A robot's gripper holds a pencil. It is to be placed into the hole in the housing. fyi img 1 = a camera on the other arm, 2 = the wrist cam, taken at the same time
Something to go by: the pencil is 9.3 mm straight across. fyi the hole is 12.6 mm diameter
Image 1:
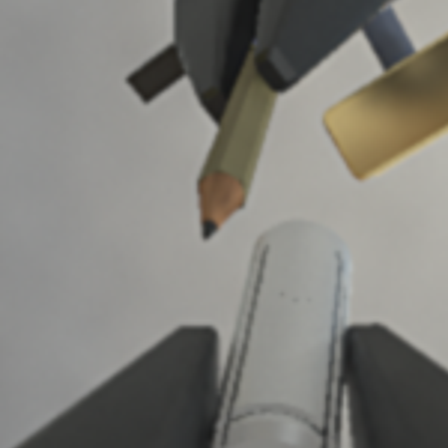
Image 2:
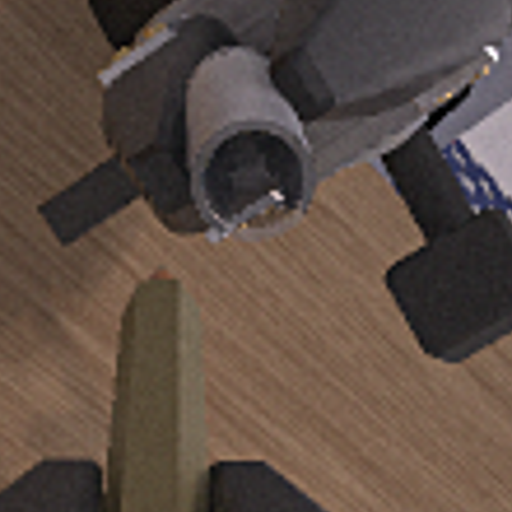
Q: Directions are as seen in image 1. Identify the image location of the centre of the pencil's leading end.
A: (205, 238)

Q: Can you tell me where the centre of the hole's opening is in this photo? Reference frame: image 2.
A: (253, 181)

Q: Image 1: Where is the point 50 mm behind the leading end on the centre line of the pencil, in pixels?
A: (246, 119)

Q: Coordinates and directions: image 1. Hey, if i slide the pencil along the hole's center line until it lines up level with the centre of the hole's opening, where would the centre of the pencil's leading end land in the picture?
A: (201, 249)

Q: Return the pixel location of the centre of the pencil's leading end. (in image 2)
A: (162, 270)

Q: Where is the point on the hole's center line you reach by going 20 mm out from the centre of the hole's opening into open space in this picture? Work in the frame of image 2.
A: (262, 229)

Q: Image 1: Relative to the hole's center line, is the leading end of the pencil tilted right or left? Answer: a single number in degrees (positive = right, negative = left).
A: -1

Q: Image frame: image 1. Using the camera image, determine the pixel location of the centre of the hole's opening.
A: (301, 264)

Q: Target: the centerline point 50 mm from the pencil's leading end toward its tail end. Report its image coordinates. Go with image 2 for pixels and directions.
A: (157, 430)

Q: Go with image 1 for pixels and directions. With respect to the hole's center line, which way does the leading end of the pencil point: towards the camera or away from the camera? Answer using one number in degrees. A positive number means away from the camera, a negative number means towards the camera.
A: -1

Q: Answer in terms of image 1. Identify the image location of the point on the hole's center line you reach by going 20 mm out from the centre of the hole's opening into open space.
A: (310, 204)

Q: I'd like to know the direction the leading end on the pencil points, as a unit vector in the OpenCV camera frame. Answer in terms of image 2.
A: [-0.01, -0.40, 0.92]

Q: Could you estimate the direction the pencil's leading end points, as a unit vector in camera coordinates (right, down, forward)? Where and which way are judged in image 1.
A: [-0.09, 0.55, -0.83]

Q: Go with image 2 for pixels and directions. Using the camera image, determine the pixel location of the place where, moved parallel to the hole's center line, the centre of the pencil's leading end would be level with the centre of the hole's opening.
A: (162, 261)

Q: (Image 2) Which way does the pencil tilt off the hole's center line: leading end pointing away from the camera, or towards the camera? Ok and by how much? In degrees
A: away, 1°
